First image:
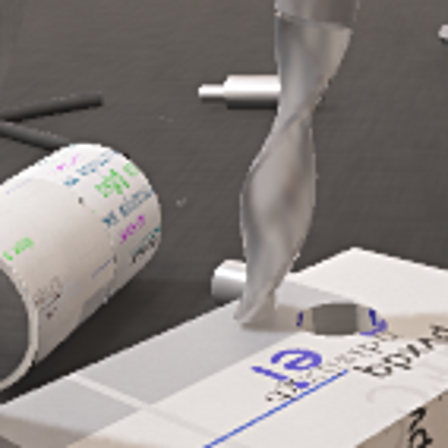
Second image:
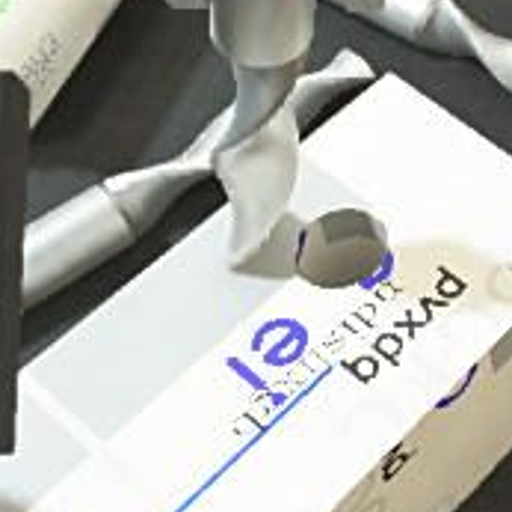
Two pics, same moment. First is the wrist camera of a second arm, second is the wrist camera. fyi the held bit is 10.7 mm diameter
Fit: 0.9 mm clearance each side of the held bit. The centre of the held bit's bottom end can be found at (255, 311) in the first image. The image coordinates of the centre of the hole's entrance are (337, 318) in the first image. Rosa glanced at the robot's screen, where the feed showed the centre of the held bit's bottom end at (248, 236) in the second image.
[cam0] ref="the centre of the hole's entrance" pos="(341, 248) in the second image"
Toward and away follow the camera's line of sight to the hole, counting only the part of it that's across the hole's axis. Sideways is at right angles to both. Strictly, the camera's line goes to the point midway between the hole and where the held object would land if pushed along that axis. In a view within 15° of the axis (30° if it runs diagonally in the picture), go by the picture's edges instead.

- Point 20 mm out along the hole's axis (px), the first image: (333, 187)
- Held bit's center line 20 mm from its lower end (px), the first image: (280, 184)
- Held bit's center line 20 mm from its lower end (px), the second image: (254, 151)
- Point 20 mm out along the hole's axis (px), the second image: (314, 162)
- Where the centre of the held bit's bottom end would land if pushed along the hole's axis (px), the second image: (250, 239)
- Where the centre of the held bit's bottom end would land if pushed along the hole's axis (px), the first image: (256, 316)
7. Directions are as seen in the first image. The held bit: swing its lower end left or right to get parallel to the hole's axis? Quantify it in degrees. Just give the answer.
14 deg right
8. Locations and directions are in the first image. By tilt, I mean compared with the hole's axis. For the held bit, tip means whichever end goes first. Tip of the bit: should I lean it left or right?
Right.
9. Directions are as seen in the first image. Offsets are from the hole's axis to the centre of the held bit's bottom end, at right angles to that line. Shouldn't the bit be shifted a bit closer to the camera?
Yes
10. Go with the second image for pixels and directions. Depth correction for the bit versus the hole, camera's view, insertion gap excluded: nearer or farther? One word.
nearer
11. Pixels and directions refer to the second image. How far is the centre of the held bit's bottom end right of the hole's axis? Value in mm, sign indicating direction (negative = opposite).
-10.3
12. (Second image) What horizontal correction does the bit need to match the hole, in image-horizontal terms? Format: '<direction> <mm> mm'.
right 10.3 mm
